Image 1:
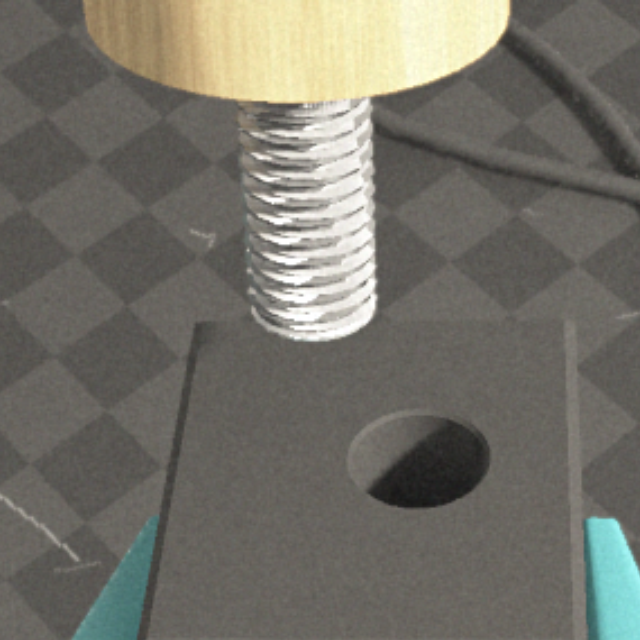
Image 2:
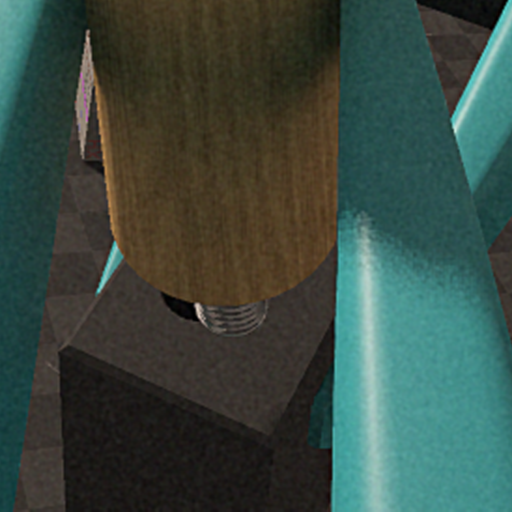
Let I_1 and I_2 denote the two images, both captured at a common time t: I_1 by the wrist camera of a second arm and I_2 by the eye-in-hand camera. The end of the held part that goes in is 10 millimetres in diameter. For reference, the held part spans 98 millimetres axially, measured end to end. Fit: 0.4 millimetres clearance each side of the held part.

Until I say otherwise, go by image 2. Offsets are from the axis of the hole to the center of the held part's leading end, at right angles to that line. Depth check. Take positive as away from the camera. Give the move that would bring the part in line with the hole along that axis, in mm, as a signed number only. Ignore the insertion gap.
+9.6
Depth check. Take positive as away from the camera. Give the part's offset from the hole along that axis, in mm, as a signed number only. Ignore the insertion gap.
-9.6
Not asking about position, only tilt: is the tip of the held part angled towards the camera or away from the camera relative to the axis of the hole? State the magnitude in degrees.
away, 6 degrees
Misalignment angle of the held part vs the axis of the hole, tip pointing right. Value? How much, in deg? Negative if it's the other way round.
5
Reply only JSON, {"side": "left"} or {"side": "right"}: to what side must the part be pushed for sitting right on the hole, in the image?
{"side": "left"}
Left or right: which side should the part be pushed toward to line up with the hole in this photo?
left
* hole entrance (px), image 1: (418,457)
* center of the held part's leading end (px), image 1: (313,309)
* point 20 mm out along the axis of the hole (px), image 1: (407,250)
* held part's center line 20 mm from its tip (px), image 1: (301,62)
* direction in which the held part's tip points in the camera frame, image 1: [-0.02, 0.72, 0.69]
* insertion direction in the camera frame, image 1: [0.02, 0.64, 0.77]
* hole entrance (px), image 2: (199,289)
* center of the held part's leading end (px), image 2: (232,307)
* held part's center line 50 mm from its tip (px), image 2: (217,66)
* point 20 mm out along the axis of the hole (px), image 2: (205,198)
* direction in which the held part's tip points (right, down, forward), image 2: [0.03, 0.69, 0.72]
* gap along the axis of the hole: 9.2 mm
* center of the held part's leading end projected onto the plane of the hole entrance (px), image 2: (229,347)
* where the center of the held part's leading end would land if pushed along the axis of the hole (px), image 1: (322,398)
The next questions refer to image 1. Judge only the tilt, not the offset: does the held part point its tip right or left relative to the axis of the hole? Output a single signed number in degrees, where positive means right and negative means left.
-3
